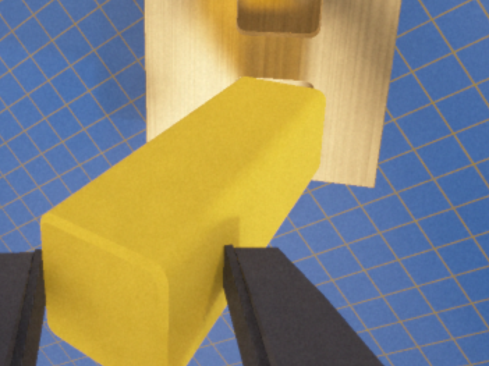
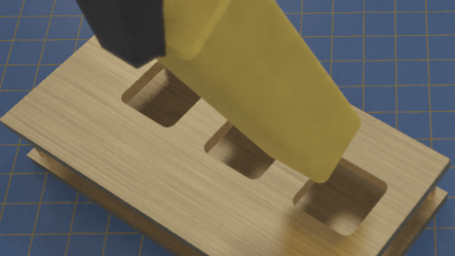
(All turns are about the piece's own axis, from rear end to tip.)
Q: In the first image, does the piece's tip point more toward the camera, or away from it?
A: Away

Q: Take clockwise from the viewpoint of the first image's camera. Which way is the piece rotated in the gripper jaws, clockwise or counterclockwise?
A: Clockwise
